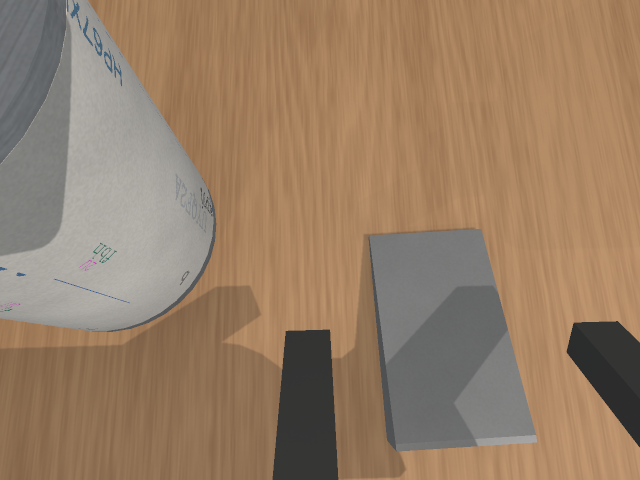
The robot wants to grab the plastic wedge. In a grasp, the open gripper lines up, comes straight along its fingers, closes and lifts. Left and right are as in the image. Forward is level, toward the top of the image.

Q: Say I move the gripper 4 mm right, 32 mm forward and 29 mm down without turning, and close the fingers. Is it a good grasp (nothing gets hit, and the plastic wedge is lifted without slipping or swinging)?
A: No
